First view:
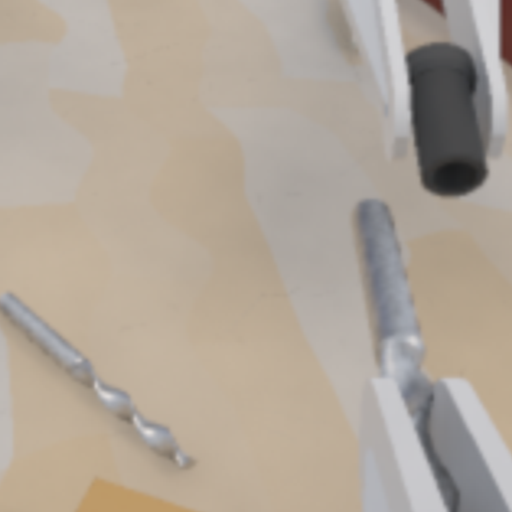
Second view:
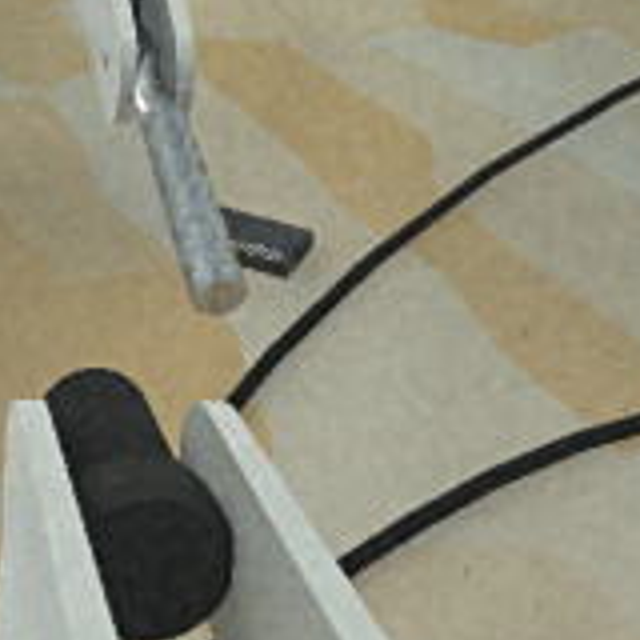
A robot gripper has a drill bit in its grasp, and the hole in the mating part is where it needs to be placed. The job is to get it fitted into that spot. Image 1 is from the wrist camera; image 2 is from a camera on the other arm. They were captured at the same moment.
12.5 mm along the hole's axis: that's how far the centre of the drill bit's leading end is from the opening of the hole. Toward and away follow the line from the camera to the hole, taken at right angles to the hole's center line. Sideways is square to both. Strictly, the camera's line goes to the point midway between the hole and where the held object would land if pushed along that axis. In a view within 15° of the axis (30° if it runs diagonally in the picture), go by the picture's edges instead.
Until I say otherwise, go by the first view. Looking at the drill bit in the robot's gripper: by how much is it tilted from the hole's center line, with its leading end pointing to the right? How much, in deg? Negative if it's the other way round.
-4
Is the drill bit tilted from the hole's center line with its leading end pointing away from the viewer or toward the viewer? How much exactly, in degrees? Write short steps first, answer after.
If it were straight, the drill bit would be seen about 52° from end-on
It's seen about 31° from end-on
Its tail end leans 52 - 31 = 21° toward the viewer, so its leading end points away from the viewer
Answer: 21 degrees away
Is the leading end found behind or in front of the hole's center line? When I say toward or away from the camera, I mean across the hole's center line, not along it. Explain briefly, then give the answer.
The first view: leading end at (370, 214), hole at (454, 177)
The second view: leading end at (220, 298), hole at (93, 419)
Let g be the gap along the axis, d the offset away from the first view's camera, and s the offset to the right in the first view
s ≈ -12.6 mm
In the first view it looks 3.0 mm out along the axis: 0.77 g + 0.64 d + 0.03 s = 3.0
In the second view it looks 6.7 mm out along the axis: 0.46 g - 0.74 d + 0.49 s = 6.7
Solving: g = 12.4 mm, d = -9.7 mm
Answer: In front
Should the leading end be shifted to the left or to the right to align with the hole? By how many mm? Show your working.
Leading end at (370, 214), hole at (454, 177)
Gap along the axis ≈ 12.5 mm
Pushed straight in, it lands at (362, 147)
Its miss has a component of 86.3 px to the left
Scale that way ≈ 6.87 px/mm
Offset = 86.3 / 6.87 = 12.6 mm
Answer: 12.6 mm right
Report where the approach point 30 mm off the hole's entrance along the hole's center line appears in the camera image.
(488, 353)
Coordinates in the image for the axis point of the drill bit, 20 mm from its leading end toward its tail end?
(388, 299)
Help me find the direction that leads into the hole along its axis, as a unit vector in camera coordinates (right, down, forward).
[-0.01, -0.73, 0.69]
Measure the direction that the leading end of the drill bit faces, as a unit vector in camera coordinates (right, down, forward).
[0.00, -0.43, 0.90]
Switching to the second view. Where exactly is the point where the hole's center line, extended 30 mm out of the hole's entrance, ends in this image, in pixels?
(48, 300)
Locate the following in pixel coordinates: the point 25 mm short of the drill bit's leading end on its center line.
(173, 151)
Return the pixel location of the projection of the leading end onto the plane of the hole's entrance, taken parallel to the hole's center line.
(257, 347)
